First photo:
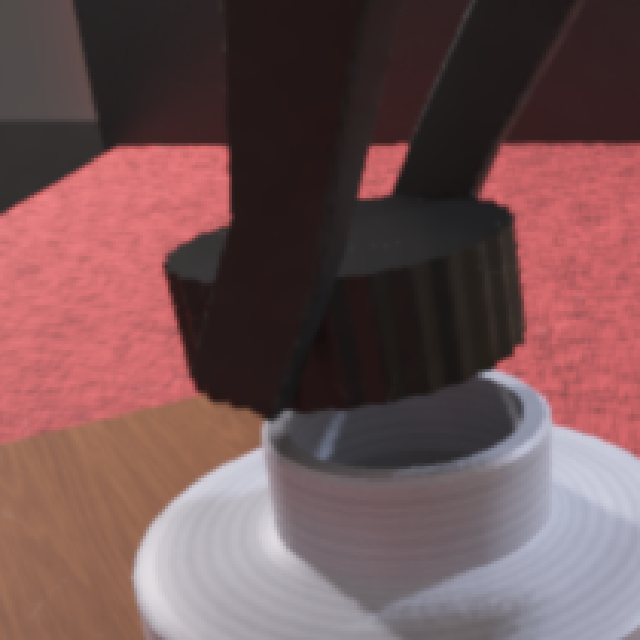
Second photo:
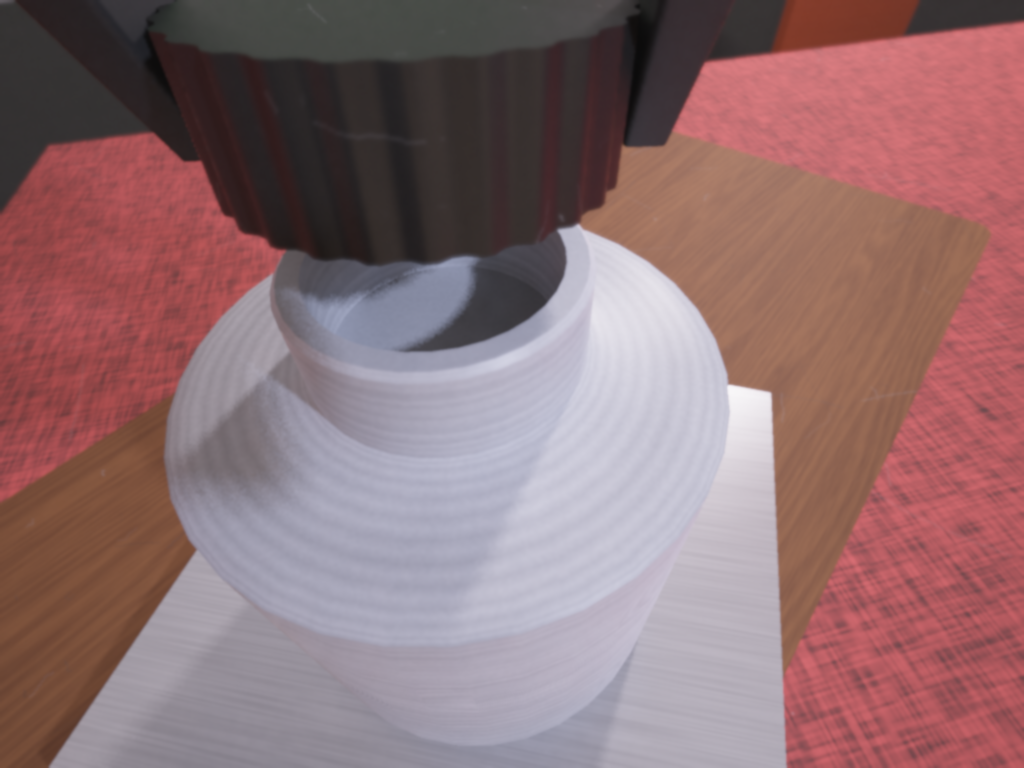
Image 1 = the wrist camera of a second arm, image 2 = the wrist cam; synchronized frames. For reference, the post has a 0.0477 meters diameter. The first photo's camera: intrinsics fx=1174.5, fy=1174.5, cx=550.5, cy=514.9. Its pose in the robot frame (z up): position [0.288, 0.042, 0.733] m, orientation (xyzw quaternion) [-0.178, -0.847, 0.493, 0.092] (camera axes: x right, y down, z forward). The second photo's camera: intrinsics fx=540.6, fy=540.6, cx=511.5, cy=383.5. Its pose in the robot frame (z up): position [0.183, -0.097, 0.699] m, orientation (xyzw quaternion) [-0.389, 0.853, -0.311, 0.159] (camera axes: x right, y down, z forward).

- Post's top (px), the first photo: x=407, y=414
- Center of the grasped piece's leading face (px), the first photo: x=361, y=349
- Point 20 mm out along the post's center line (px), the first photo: x=396, y=299
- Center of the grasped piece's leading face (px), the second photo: x=423, y=161
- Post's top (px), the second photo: x=434, y=257
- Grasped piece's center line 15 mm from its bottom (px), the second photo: x=409, y=37
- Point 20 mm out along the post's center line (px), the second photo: x=410, y=117
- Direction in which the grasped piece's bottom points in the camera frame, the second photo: [0.00, 0.72, 0.70]
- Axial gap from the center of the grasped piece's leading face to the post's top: 11.1 mm
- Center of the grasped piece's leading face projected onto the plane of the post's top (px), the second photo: x=434, y=230
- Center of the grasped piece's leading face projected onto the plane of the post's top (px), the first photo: x=367, y=411
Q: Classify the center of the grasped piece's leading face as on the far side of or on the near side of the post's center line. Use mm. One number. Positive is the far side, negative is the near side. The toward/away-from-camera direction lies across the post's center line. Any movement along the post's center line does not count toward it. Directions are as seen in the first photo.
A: 2.6
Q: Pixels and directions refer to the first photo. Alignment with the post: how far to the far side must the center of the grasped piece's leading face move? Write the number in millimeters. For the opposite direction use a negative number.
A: -2.6
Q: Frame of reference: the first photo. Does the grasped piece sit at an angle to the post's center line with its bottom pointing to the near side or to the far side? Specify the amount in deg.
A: Near side, 4 degrees
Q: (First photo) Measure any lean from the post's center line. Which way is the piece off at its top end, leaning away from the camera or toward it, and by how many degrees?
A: Away from the camera, 4°
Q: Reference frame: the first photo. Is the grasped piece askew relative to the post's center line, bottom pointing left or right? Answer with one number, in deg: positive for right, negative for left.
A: 4
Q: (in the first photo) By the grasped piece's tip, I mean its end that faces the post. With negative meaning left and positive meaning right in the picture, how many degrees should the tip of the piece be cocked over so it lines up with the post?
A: -4°
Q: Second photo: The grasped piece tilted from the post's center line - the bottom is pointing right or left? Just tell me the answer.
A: Left
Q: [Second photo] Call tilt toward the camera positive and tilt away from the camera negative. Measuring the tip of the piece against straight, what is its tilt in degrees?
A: +5°
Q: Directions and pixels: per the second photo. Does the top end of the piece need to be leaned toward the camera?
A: Yes
